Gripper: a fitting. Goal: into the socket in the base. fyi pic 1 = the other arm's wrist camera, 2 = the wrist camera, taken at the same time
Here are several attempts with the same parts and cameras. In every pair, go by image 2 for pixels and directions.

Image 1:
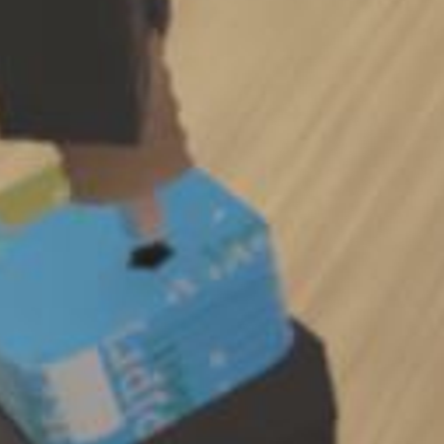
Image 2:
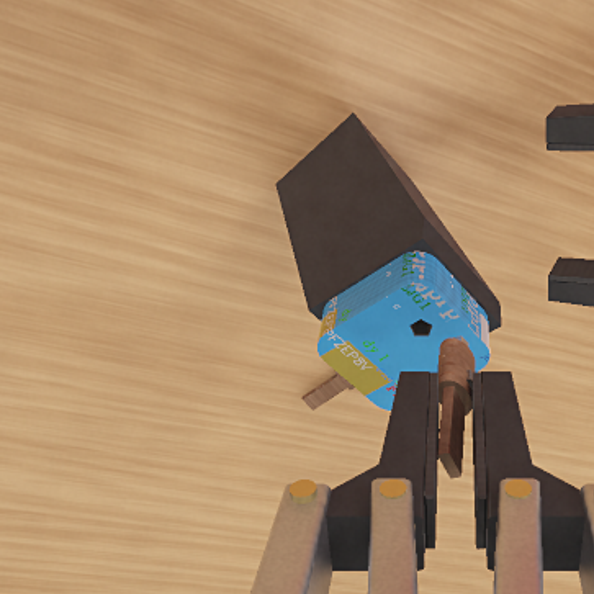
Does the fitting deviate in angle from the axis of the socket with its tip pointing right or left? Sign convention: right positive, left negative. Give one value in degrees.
3
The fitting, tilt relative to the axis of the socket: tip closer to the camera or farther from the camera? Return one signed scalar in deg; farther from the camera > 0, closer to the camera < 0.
0
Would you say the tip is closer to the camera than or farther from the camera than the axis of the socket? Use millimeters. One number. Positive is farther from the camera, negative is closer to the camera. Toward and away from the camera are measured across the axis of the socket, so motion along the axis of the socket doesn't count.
-3.4
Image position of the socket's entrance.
(421, 328)

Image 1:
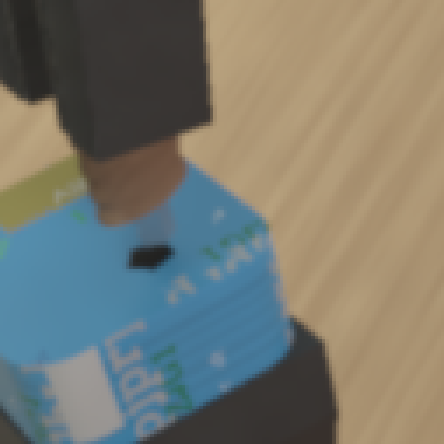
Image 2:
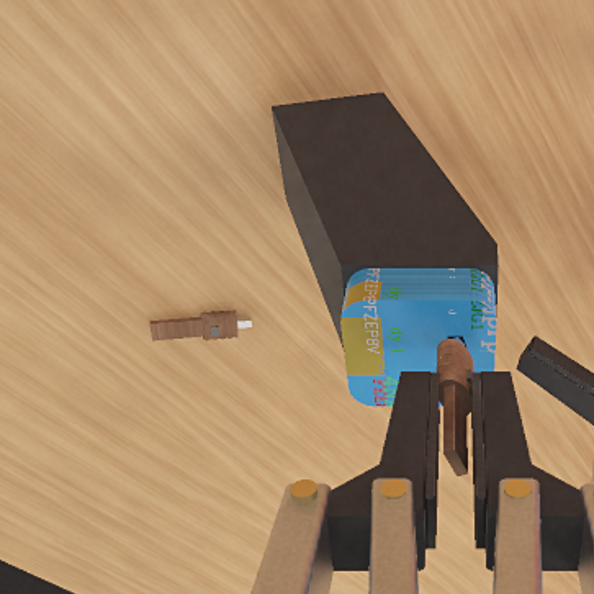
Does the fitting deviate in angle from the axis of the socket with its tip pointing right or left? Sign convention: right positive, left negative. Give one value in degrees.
0
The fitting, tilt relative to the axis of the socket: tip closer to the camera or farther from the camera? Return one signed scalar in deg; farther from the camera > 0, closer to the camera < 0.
-2
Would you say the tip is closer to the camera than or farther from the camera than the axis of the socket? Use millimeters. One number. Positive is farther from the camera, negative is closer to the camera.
-1.4
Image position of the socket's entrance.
(455, 344)

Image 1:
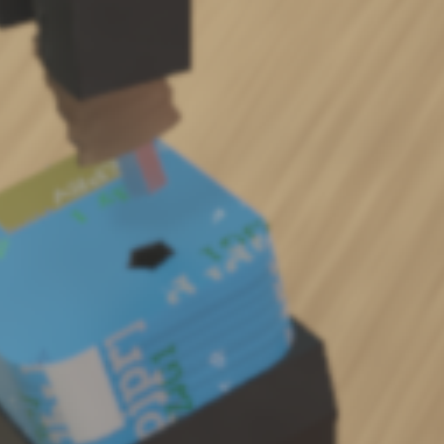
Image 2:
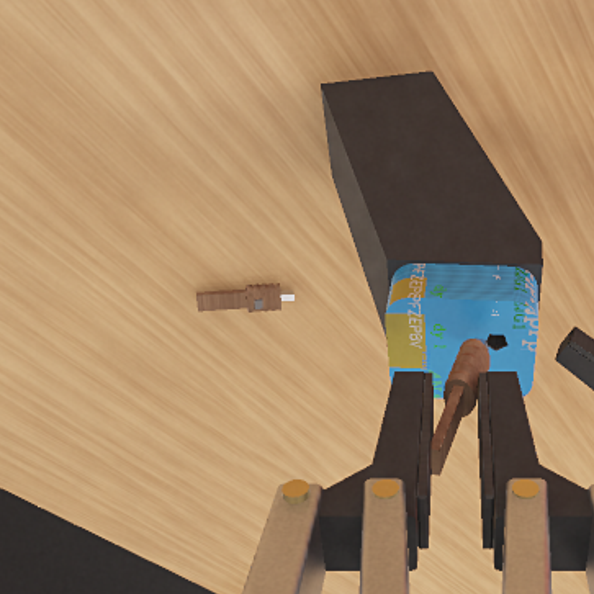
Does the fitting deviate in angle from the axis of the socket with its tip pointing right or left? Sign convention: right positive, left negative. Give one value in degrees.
12
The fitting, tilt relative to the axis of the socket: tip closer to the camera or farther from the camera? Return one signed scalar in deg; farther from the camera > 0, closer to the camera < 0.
0
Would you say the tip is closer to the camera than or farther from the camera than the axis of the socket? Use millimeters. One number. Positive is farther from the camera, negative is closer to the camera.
-3.4
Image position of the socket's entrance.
(496, 342)

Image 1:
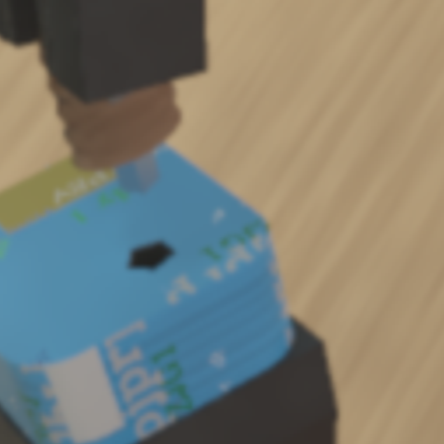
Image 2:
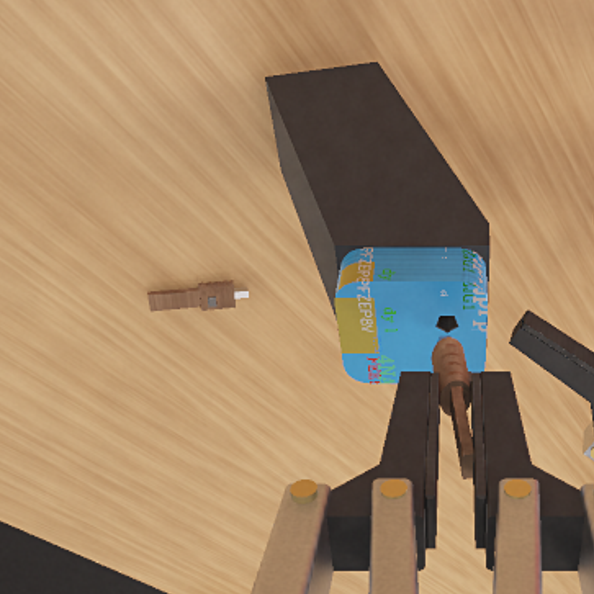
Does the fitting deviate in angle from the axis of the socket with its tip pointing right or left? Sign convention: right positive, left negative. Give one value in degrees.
-8
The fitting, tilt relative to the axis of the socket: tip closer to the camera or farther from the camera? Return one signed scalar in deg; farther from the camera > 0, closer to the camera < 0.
-2
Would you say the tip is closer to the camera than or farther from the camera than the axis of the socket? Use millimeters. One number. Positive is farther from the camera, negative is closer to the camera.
-1.4
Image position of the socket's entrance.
(447, 323)
